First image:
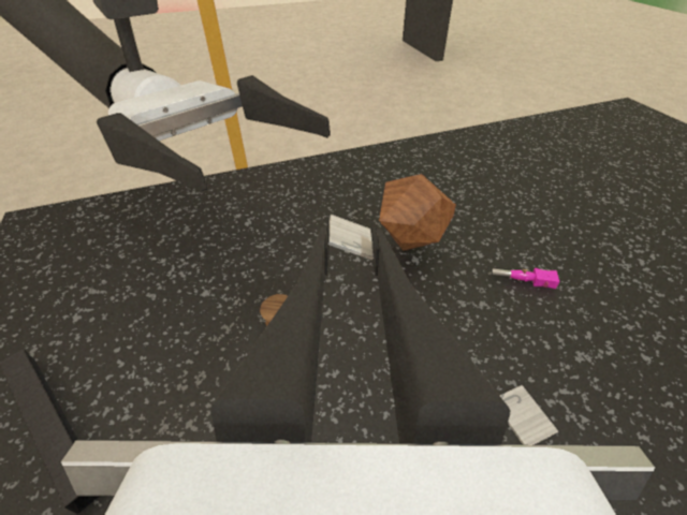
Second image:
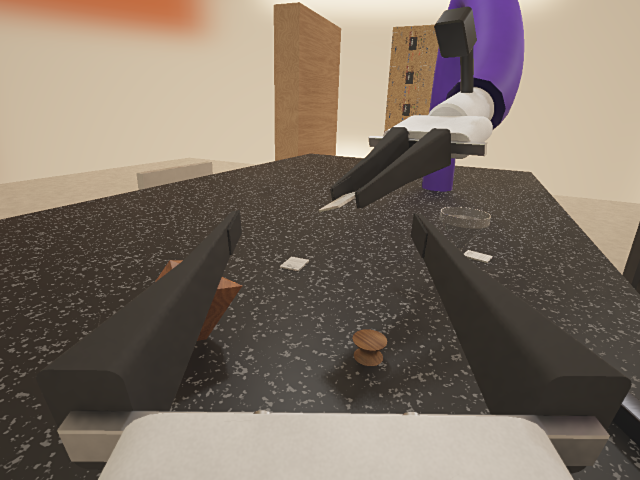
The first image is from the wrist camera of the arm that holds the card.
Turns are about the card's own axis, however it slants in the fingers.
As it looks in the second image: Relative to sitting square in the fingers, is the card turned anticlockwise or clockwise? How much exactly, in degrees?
Anticlockwise, 21.1°
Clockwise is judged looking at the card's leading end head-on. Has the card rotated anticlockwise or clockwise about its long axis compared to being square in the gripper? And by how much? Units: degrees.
Anticlockwise, 21.1°
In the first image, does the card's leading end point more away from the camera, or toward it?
Away
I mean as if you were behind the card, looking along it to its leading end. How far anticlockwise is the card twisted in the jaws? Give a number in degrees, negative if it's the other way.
-21.1
